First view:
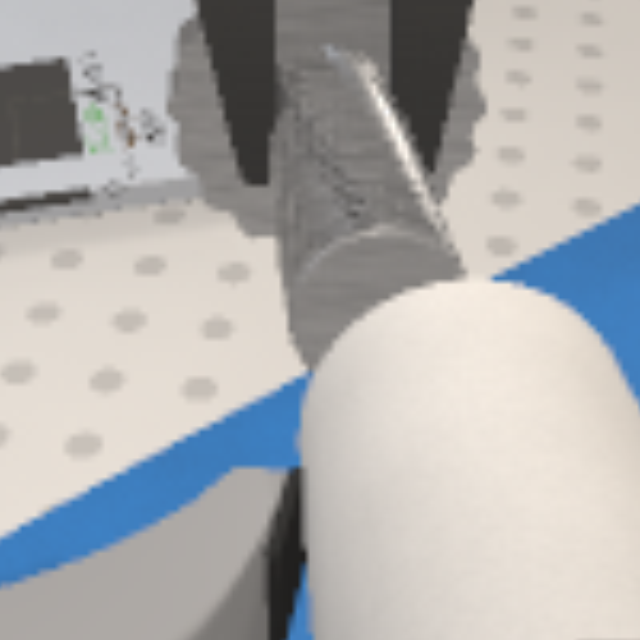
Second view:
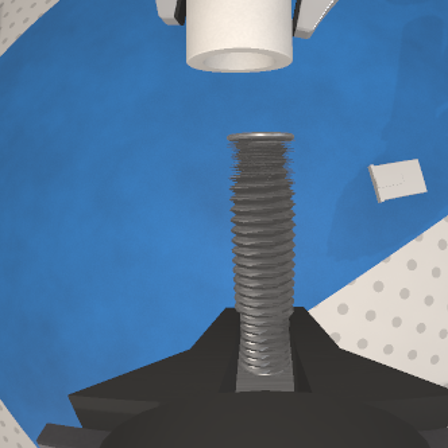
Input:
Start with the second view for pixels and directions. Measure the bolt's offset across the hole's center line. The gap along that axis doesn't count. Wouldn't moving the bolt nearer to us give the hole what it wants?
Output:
No
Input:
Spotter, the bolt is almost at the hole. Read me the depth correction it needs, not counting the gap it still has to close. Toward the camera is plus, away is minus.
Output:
-2.4 mm
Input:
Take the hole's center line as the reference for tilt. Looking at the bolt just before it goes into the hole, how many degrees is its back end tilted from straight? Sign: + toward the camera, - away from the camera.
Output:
+1.8°
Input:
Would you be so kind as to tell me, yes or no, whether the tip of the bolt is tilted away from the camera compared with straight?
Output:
Yes
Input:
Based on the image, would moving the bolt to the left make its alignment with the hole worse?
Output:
No
